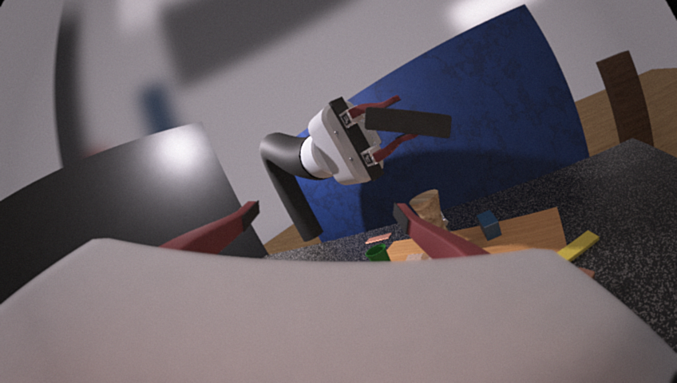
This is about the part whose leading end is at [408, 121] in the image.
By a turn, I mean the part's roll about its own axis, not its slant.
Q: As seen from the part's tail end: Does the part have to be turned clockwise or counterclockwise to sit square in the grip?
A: Clockwise
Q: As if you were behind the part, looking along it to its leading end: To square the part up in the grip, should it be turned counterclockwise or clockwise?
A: Clockwise
